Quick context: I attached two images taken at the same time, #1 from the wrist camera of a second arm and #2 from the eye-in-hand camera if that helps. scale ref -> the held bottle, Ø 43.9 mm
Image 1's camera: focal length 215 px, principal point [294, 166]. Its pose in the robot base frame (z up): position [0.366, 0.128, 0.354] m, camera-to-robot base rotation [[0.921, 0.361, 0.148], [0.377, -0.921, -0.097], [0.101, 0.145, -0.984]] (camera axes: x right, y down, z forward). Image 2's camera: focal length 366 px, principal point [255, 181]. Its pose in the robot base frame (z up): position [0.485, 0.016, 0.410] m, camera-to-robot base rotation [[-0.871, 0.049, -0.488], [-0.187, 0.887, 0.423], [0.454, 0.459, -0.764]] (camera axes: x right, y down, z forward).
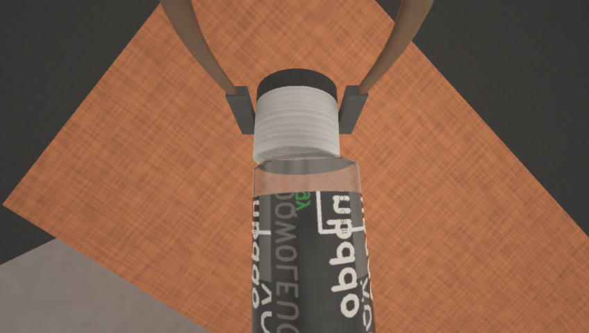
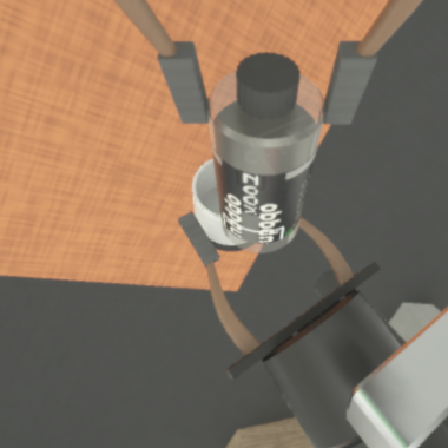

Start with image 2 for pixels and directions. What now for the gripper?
Swing the held bottle's rear end 3° to the right, pivoting on its leading end. Move the held bottle 18.1 mm to the left and 29.0 mm further from the camera. Then guide it straight in.
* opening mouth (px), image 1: [296, 160]
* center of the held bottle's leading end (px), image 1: [305, 166]
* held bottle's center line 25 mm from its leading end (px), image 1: [307, 226]
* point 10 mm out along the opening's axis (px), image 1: [296, 177]
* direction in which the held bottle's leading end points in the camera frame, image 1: [-0.03, -0.97, 0.22]
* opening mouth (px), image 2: [232, 185]
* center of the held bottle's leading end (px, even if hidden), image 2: [259, 218]
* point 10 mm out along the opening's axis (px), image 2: [233, 175]
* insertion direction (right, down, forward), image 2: [-0.08, 0.58, 0.81]
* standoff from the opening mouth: 12.2 mm
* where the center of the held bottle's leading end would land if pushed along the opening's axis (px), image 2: [258, 228]
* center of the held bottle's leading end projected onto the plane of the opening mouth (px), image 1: [304, 139]
